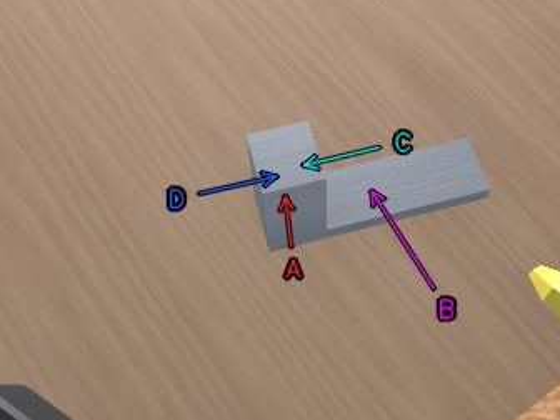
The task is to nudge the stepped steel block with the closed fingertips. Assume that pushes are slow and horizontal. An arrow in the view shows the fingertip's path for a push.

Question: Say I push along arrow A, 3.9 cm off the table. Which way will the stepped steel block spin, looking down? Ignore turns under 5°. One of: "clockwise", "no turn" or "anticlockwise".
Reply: clockwise
